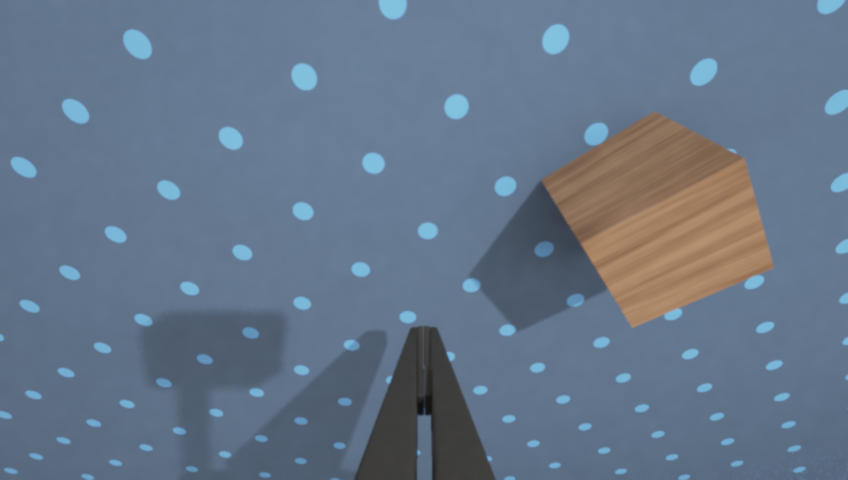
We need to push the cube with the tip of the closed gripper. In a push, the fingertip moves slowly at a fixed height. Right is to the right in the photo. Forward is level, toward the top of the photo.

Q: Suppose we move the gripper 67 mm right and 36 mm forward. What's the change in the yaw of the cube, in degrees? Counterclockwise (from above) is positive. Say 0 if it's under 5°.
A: 0

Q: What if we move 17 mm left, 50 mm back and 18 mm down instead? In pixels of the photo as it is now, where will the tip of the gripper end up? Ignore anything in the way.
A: (391, 376)

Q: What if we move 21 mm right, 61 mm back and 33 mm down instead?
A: (461, 363)

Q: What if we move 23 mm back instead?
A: (423, 371)

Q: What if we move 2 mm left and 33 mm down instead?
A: (418, 281)

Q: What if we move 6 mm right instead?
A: (437, 335)

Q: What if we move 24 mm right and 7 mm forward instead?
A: (484, 323)

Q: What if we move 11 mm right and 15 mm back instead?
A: (449, 359)
